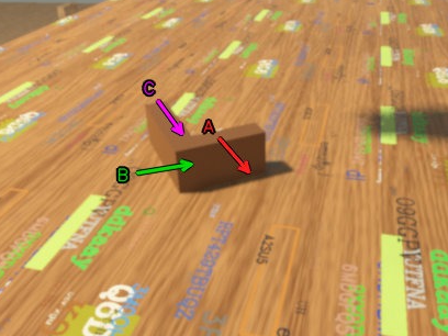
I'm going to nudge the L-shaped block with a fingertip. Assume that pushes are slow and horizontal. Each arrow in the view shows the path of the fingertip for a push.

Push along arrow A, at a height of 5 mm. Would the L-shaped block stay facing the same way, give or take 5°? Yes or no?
No
